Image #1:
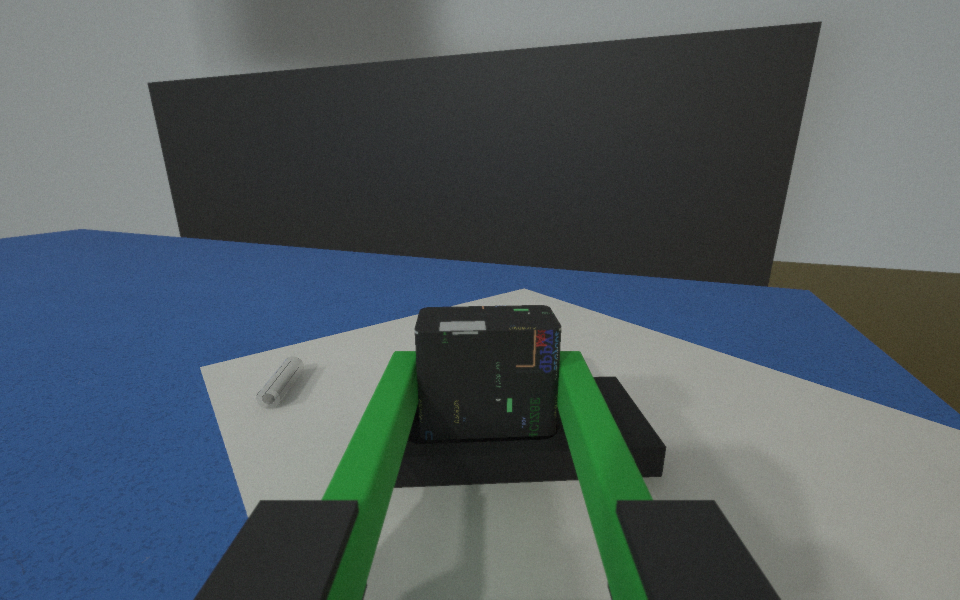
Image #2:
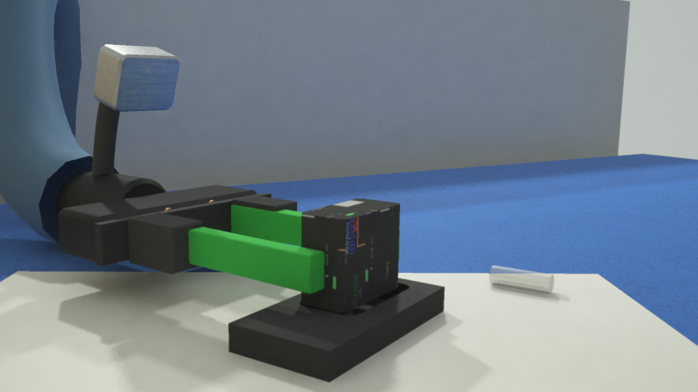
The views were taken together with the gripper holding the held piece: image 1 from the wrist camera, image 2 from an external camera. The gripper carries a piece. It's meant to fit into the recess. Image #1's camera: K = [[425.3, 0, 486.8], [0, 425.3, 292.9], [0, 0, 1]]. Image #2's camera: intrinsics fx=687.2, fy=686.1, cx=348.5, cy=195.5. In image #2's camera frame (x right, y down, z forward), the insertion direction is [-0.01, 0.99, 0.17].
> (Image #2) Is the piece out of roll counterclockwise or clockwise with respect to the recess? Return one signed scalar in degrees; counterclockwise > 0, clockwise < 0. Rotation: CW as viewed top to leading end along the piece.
0

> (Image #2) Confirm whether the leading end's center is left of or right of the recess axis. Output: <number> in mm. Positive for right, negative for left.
-2.7

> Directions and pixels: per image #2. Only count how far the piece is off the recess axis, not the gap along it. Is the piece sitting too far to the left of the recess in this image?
Yes

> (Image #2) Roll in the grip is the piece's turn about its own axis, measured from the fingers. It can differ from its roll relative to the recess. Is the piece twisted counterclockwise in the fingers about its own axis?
Yes

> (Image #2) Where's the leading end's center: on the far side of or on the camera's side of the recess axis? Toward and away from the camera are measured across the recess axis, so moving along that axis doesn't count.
Camera's side

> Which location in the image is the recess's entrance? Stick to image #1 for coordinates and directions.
(480, 416)

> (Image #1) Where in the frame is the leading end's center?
(487, 418)

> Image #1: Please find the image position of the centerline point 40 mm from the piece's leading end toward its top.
(487, 329)

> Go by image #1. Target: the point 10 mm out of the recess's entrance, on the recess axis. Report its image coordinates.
(480, 395)

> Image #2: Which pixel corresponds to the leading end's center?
(351, 294)

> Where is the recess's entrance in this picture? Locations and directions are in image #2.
(356, 294)

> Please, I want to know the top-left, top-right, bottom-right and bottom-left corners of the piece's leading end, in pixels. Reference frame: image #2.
(297, 303), (357, 277), (400, 286), (344, 314)

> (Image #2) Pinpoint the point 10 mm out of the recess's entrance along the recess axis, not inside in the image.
(357, 275)

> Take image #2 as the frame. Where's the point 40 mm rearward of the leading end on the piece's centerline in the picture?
(352, 217)

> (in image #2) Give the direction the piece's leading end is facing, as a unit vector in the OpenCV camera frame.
[-0.01, 0.99, 0.17]

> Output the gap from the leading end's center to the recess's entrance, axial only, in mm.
0.1 mm

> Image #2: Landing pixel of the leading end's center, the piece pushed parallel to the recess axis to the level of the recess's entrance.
(351, 294)

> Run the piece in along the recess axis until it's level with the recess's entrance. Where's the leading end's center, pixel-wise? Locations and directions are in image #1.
(487, 418)
